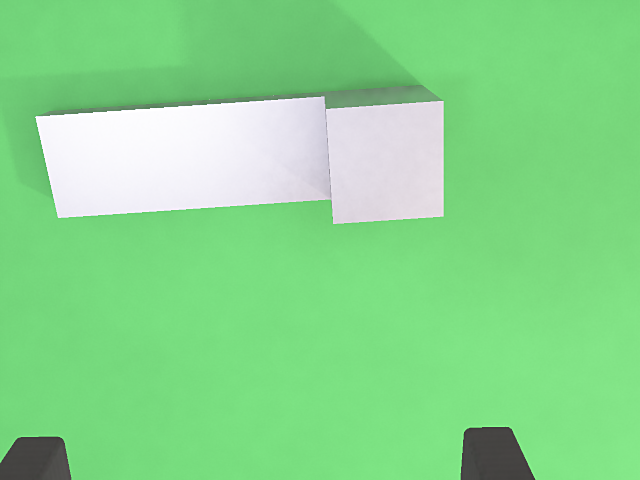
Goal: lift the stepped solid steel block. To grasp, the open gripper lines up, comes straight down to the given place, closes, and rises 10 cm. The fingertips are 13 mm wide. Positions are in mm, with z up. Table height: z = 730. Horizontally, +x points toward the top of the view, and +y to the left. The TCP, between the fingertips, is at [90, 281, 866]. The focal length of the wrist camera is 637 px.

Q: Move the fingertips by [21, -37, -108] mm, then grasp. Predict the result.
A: It's held firmly, and lifts cleanly.
